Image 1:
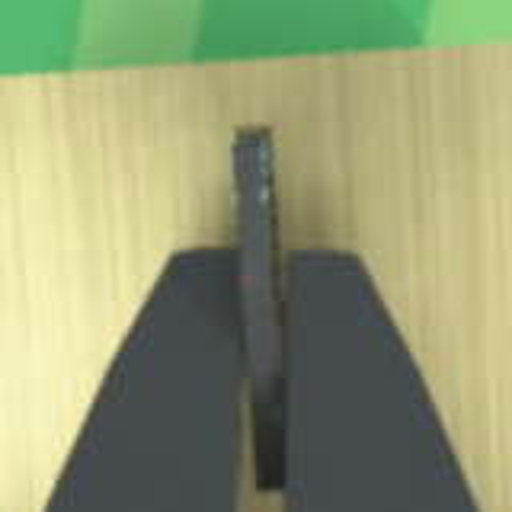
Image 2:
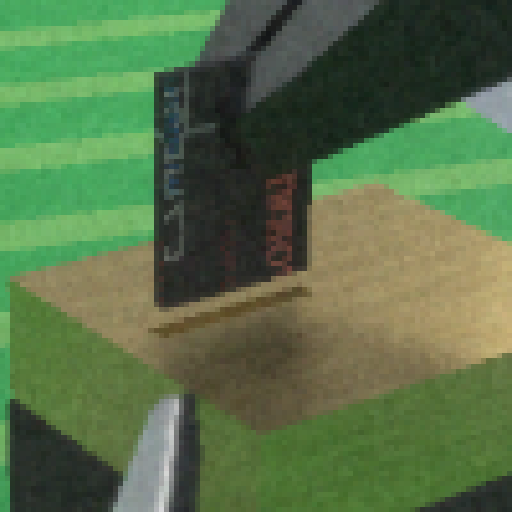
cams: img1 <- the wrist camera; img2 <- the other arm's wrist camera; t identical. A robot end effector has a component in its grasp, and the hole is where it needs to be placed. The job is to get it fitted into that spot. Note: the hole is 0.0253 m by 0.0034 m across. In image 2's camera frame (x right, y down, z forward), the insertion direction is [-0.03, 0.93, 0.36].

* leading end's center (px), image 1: (263, 264)
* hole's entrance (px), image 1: (262, 260)
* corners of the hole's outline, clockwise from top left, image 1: (234, 126), (271, 123), (289, 392), (253, 395)
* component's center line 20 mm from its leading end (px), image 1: (260, 295)
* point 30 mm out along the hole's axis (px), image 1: (256, 310)
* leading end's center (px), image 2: (233, 287)
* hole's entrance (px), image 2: (233, 311)
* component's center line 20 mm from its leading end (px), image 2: (234, 146)
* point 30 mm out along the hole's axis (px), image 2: (236, 97)
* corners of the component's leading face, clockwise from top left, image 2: (154, 306), (299, 265), (309, 270), (163, 311)
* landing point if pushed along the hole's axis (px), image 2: (233, 310)
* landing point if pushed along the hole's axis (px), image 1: (264, 260)
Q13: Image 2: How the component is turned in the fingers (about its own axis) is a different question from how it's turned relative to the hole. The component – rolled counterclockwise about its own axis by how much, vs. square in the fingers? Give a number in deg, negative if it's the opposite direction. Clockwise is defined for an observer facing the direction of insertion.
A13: 5
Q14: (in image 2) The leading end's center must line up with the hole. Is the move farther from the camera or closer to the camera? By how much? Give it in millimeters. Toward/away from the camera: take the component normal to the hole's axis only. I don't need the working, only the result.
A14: 0.1 mm closer
